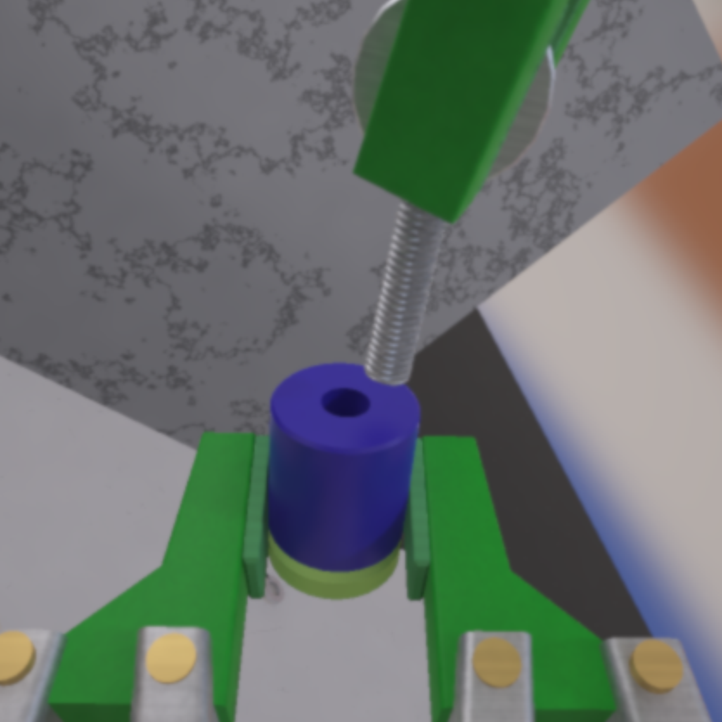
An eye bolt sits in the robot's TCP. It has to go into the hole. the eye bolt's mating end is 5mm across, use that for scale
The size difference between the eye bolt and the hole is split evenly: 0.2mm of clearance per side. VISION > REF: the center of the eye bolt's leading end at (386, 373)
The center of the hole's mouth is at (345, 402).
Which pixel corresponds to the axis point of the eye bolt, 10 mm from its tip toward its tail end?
(405, 288)
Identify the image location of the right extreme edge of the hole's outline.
(370, 404)
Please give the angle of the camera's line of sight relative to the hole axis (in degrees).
54°
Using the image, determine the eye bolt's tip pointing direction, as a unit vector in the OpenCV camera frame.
[-0.17, 0.87, 0.47]
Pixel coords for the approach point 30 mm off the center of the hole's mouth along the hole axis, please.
(368, 125)
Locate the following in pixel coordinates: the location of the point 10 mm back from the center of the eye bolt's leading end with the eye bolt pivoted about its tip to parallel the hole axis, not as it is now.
(396, 289)
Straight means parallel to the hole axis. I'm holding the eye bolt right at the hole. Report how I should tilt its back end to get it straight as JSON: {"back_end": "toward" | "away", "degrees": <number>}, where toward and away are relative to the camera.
{"back_end": "toward", "degrees": 4}
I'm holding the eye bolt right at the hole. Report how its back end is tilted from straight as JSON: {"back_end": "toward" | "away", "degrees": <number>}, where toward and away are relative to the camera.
{"back_end": "away", "degrees": 4}
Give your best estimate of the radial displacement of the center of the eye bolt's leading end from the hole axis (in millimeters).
4 mm
